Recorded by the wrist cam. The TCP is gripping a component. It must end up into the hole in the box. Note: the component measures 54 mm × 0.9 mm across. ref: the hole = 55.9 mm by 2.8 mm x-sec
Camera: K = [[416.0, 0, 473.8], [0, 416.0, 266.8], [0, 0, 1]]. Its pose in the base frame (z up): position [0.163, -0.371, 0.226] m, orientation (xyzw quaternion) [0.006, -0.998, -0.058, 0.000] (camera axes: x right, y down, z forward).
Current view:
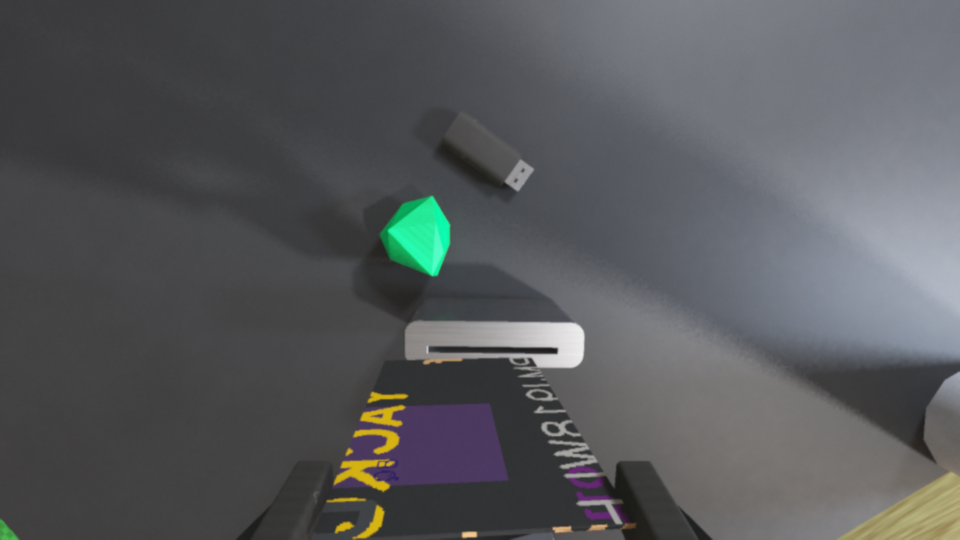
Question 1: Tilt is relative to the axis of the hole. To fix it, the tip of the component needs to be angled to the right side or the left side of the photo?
It needs to be angled to the right side.
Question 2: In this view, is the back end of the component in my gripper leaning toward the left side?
No
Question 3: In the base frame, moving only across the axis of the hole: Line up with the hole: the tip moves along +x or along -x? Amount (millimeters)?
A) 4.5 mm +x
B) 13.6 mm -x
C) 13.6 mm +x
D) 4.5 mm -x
B
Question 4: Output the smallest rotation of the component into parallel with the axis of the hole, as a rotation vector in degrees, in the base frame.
[0, 4, 0]
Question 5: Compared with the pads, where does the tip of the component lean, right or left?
left
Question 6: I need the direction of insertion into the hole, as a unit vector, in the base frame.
[0.00, 0.00, -1.00]
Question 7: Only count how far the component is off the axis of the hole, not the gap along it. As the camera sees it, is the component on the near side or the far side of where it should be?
the near side
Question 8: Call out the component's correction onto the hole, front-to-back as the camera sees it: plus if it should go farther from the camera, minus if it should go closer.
+4.9 mm
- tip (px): (459, 359)
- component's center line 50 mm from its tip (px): (466, 426)
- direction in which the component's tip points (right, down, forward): [-0.07, -0.12, 0.99]
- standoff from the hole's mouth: 25.2 mm
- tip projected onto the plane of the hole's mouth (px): (461, 339)
